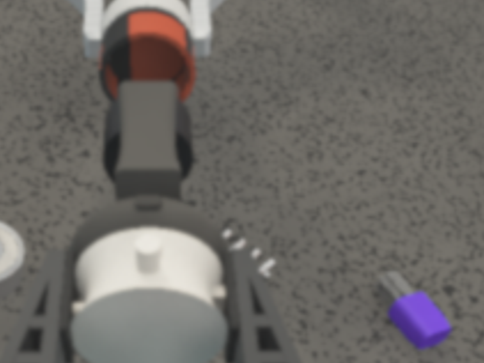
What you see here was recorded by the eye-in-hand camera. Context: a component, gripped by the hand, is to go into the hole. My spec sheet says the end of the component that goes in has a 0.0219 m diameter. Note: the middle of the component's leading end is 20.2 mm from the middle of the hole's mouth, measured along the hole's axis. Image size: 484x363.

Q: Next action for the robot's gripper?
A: It's lined up and straight, so slide it straight in.
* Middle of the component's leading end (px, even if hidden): (147, 122)
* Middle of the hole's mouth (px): (147, 76)
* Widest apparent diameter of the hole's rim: 83 px
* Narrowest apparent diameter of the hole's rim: 72 px
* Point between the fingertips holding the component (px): (148, 269)
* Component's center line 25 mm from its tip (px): (148, 191)
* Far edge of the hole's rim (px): (147, 111)
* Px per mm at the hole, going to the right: 3.7
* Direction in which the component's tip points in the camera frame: [0.01, -0.78, 0.63]
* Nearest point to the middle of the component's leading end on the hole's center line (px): (147, 123)
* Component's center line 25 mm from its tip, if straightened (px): (148, 191)
